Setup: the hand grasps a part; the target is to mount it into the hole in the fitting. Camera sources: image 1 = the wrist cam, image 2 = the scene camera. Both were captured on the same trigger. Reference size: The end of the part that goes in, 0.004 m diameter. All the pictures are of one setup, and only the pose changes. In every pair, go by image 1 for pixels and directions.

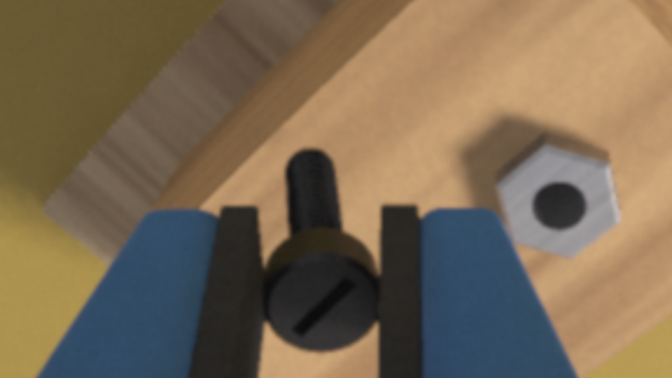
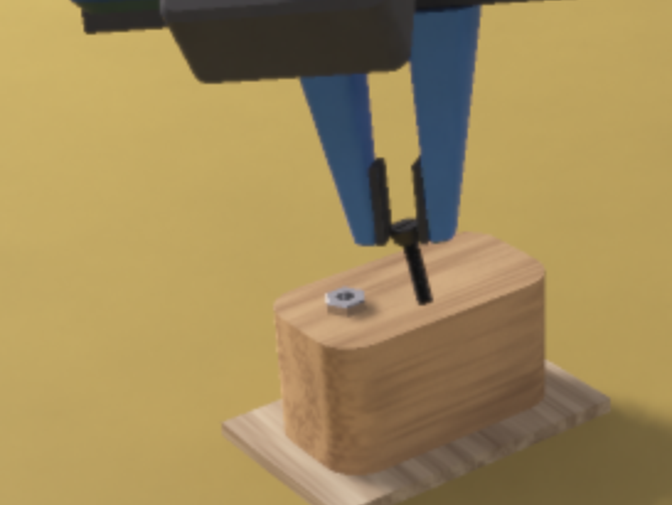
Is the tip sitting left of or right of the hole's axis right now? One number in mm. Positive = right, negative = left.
-19.8
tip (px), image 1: (309, 169)
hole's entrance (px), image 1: (559, 206)
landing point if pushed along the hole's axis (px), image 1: (311, 163)
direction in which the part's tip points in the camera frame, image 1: [-0.11, -0.58, 0.81]

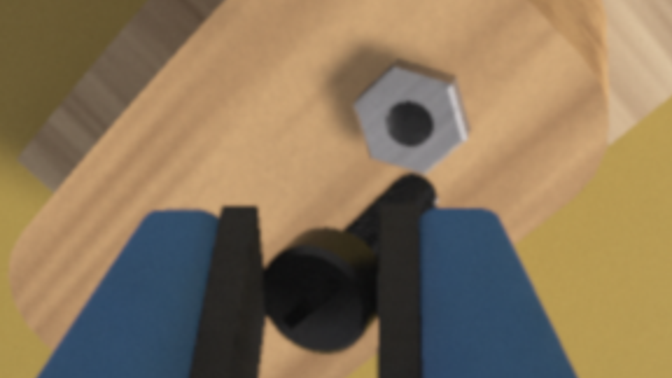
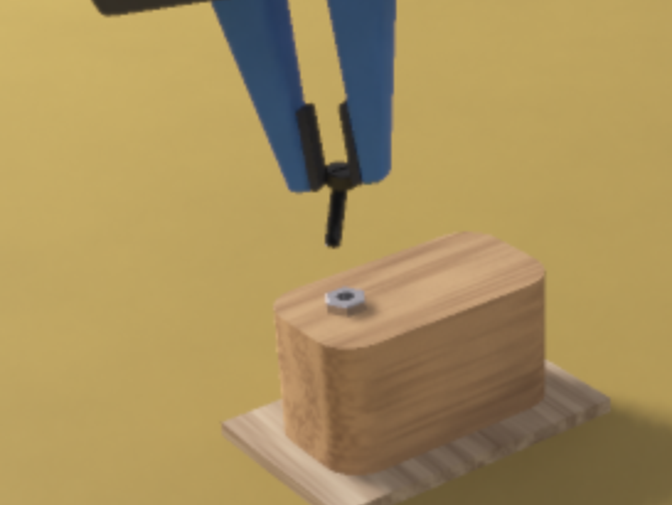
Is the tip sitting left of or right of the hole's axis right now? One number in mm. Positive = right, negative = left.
+2.6
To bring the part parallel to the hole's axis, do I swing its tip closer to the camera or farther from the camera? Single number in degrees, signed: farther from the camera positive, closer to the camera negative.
0
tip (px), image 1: (414, 195)
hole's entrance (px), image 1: (409, 124)
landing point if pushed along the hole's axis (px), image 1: (436, 134)
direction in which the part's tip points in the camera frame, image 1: [0.34, -0.46, 0.82]
